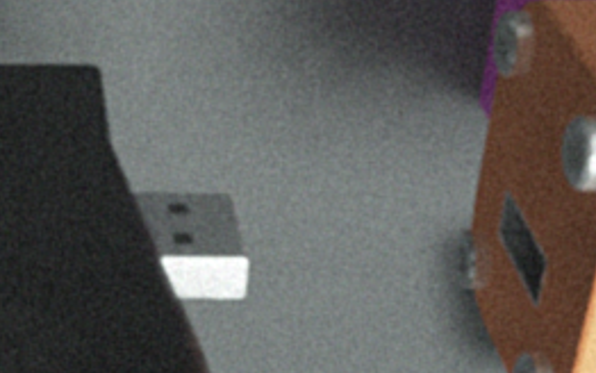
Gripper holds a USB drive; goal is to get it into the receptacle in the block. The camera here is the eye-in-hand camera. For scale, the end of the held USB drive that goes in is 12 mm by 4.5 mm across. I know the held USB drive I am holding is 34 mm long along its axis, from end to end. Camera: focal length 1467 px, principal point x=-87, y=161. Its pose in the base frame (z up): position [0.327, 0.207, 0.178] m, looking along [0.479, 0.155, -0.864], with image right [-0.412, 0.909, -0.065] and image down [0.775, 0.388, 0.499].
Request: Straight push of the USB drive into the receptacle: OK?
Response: Yes. It's lined up and straight, so guide it straight in.
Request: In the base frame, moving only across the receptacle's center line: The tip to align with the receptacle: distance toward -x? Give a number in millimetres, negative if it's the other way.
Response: 0
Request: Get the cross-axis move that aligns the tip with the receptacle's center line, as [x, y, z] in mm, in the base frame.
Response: [0.0, 0.0, 0.0]
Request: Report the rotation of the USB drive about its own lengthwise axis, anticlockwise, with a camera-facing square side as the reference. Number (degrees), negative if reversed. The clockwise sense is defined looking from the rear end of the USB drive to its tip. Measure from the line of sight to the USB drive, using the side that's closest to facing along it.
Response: -33
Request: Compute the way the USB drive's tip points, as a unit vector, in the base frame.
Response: [-0.44, 0.90, 0.00]
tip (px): x=238, y=243
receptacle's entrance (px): x=522, y=246
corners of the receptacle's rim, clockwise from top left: x=508, y=191, x=546, y=261, x=537, y=305, x=499, y=233
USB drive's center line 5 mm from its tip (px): x=186, y=243
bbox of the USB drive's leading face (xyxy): [229, 191, 248, 299]
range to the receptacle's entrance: 15.1 cm
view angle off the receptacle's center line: 72 degrees
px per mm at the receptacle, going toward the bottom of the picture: 10.5
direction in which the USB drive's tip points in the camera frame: [1.00, 0.00, -0.07]
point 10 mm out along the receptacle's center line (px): x=414, y=245
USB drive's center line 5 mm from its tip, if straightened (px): x=186, y=243
